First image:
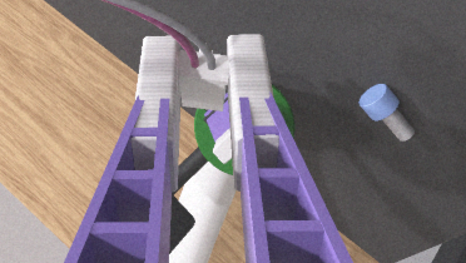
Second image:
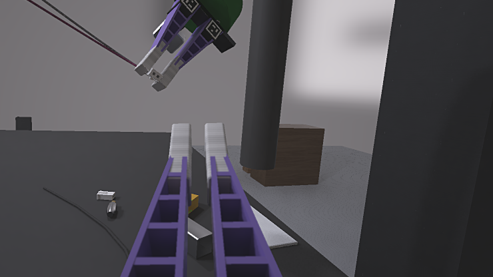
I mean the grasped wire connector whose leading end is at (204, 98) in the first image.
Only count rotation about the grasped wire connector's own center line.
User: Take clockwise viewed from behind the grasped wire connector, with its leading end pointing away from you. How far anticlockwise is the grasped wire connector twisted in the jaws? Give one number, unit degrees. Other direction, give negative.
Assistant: -9
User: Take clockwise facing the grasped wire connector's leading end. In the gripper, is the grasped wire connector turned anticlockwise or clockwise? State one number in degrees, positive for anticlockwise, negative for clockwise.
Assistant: 9
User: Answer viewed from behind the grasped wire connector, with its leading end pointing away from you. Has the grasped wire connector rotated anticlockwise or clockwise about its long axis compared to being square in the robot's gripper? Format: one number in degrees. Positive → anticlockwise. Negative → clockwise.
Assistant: -9
